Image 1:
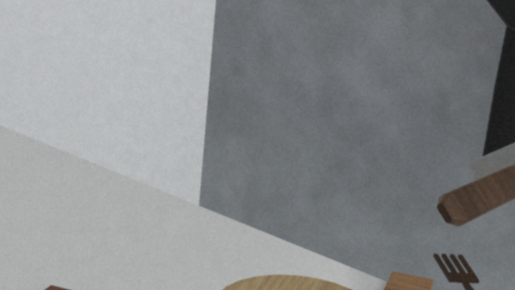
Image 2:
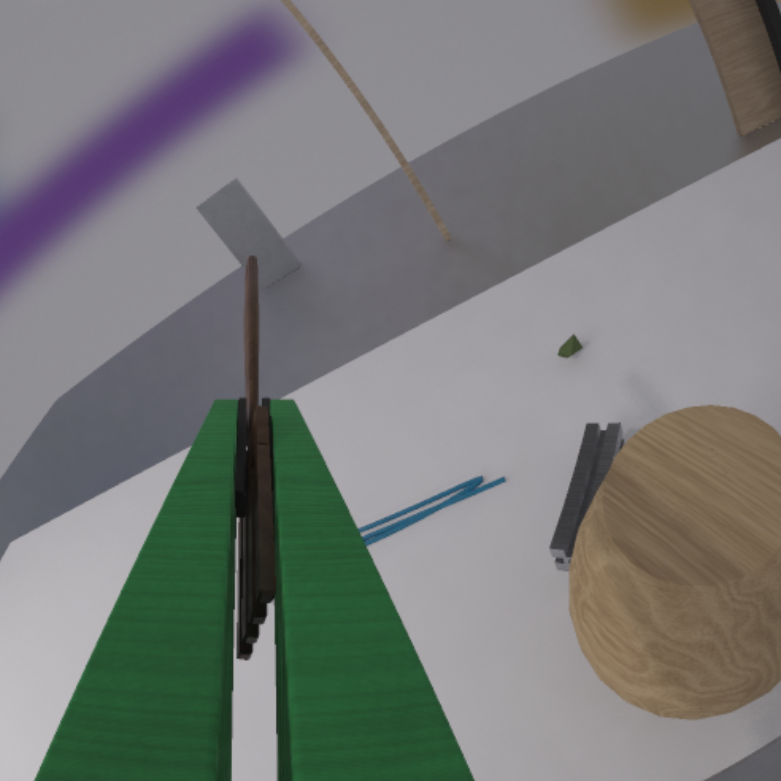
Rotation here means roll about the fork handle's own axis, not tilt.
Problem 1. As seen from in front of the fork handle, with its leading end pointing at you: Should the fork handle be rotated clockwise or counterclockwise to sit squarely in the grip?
clockwise
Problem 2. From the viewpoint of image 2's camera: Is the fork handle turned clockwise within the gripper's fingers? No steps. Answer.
yes
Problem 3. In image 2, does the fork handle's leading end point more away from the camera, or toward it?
away
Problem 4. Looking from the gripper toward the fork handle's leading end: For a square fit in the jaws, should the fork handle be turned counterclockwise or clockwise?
counterclockwise
